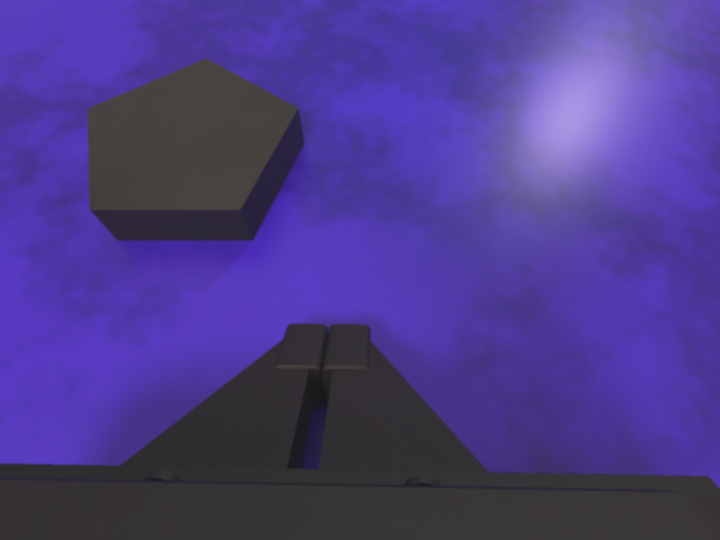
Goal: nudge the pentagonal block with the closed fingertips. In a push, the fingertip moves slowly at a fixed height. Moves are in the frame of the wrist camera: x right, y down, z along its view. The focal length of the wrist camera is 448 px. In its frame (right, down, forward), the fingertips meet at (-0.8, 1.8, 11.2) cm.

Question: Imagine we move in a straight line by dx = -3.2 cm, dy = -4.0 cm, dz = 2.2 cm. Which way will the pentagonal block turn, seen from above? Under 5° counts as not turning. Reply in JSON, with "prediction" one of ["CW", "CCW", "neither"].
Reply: {"prediction": "neither"}
